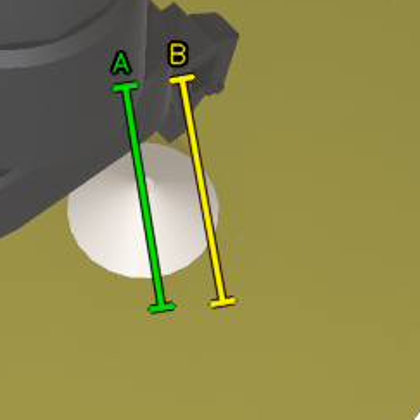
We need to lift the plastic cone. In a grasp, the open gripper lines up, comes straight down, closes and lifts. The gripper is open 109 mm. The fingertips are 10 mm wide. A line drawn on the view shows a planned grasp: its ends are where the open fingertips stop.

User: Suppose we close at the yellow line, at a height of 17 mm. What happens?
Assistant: The fingers miss it, and close on air.
